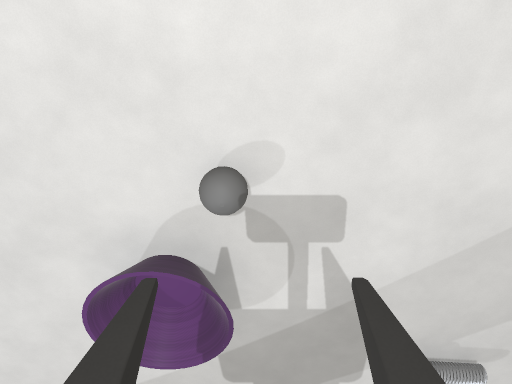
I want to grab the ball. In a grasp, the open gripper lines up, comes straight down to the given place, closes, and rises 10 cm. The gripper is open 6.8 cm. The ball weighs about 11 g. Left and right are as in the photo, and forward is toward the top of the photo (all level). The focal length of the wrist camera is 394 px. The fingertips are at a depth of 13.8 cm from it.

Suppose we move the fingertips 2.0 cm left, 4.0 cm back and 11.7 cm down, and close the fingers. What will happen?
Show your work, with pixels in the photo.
Open fingertips: (173, 192) and (276, 192)
Their height above the table: 1.9 cm
Way in: clear.
The fingers overlap it by 1.3 cm from their tips.
Width at the pads: 3.1 cm
Once gripped, the pads press on it about 10° from head-on.
Weight: about 11 g
Center of mass: (223, 190), 0.1 cm horizontally from the middle of where it's gripped
The pads can hold that.
Answer: It's held firmly, and lifts cleanly.

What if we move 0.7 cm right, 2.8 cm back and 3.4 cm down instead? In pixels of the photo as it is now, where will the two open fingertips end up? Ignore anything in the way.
(195, 269) and (342, 269)

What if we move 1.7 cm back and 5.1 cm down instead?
(184, 227) and (325, 227)
